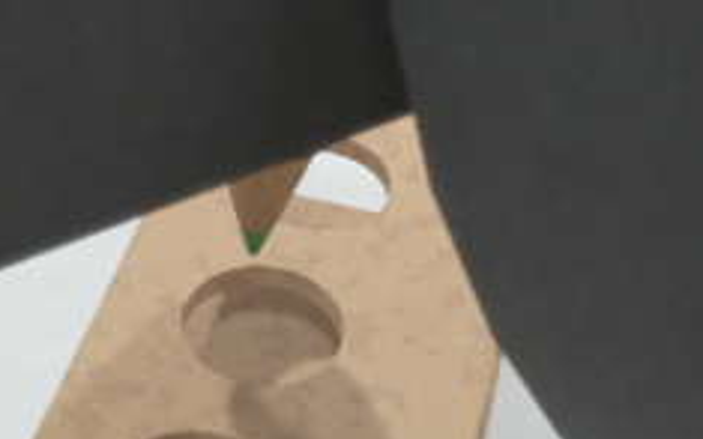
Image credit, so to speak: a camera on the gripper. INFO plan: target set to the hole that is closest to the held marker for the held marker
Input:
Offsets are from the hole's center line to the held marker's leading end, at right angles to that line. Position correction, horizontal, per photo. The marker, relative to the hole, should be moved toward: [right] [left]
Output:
Right

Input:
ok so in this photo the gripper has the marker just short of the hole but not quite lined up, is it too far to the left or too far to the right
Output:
too far to the left

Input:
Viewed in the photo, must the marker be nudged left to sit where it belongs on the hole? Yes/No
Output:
No

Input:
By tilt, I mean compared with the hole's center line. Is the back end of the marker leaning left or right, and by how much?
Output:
Right, 2.9°

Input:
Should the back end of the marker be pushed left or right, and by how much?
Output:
Left, 2.9°

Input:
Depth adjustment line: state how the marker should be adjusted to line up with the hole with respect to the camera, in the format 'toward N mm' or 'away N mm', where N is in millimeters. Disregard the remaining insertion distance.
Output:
toward 2.2 mm

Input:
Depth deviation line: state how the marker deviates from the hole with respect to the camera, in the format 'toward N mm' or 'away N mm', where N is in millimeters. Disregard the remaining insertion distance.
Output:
away 2.2 mm

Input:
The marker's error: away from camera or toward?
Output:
Away from the camera.
